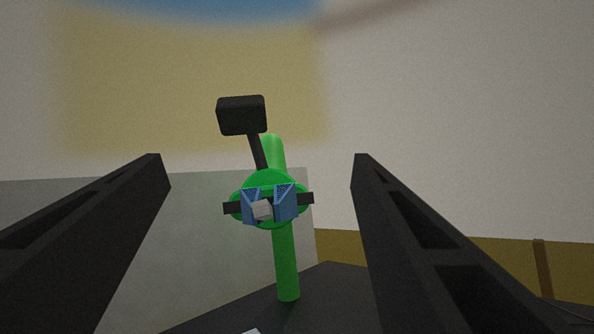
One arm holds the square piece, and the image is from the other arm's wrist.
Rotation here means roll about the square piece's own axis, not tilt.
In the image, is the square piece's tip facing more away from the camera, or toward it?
Toward

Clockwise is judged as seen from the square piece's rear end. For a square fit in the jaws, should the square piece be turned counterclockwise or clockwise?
Counterclockwise
